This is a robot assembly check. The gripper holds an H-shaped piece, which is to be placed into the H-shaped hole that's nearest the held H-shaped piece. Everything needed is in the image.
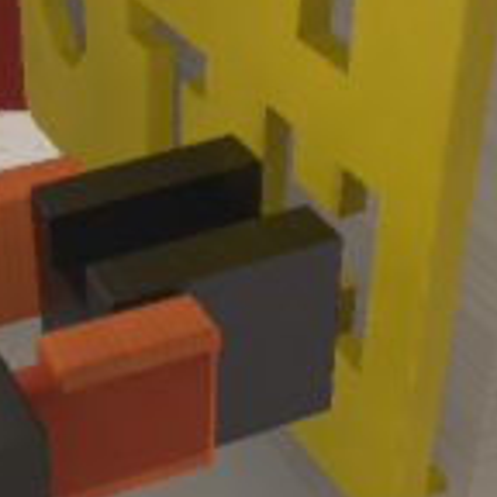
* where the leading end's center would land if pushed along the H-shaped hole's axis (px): (324, 256)
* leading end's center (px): (283, 267)
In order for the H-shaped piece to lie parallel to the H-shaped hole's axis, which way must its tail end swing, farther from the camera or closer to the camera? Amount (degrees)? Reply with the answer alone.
closer, 2°
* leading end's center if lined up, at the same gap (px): (266, 248)
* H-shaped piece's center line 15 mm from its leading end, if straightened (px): (202, 290)
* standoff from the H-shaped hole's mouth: 7.8 mm
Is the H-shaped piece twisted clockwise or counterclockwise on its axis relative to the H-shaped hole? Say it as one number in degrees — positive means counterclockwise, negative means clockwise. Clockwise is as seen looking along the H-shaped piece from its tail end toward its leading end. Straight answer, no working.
-1
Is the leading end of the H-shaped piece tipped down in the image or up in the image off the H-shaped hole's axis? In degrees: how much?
up, 1°
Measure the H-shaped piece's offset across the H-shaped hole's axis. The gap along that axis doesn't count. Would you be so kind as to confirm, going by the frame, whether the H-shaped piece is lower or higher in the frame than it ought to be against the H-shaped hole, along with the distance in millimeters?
Lower, 3.9 mm
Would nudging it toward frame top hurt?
No
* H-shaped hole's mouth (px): (307, 237)
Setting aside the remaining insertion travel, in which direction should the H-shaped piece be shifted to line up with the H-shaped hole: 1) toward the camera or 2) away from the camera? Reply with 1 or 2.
2
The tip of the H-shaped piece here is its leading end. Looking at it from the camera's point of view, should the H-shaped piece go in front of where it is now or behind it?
behind
